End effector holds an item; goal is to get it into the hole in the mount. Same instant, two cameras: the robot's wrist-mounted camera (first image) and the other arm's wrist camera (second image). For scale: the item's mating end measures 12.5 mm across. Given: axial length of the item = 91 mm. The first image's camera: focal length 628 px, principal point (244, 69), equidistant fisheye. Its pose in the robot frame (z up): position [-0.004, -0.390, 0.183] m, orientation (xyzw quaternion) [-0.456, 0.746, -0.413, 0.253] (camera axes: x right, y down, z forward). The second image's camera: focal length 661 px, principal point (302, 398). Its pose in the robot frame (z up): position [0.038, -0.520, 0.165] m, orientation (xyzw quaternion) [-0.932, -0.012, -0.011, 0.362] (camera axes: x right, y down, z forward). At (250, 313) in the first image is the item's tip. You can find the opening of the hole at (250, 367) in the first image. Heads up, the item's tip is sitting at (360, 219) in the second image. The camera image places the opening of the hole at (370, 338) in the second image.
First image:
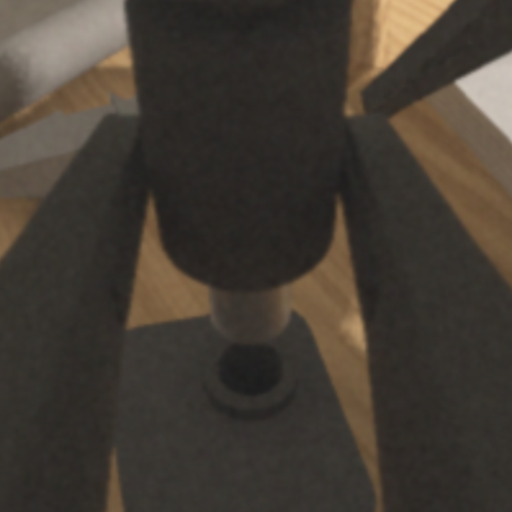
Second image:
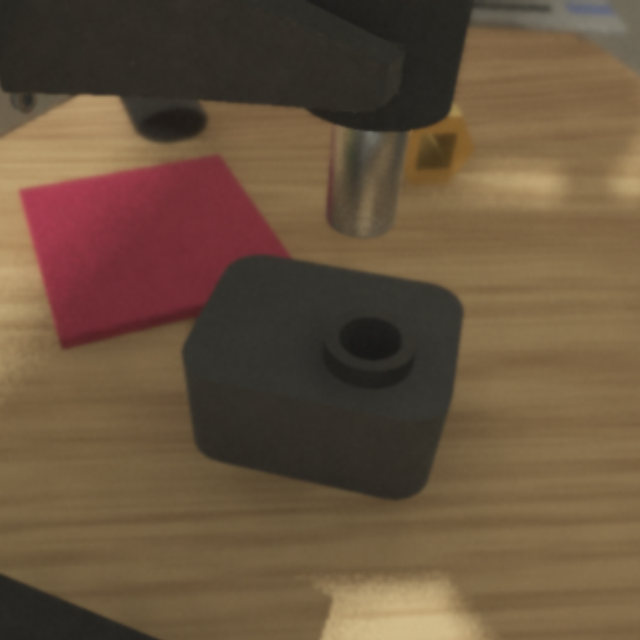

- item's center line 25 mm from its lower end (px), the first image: (246, 201)
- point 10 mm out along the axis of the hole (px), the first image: (250, 340)
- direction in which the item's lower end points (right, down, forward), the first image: [0.03, 0.85, 0.53]
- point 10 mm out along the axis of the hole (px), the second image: (376, 299)
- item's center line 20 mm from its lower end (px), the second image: (373, 105)
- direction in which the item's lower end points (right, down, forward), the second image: [-0.04, 0.69, 0.72]
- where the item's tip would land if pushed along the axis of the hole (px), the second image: (348, 329)
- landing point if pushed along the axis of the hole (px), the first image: (249, 390)
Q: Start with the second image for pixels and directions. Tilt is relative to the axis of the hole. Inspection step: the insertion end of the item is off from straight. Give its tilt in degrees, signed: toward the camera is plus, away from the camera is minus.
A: 2°
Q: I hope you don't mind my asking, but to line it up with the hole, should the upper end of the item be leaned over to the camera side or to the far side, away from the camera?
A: Camera side
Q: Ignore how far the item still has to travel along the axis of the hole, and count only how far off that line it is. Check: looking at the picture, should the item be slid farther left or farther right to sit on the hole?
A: Farther right
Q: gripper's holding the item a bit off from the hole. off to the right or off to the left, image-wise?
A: to the left
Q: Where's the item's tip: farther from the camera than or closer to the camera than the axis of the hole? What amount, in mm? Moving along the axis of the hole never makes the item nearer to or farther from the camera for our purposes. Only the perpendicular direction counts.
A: 1.9 mm farther
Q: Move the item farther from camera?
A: No
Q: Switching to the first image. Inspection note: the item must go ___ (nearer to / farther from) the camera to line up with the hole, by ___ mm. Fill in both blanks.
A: Farther from, 5.1 mm
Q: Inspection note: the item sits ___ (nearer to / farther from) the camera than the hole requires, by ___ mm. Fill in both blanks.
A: Nearer to, 5.1 mm
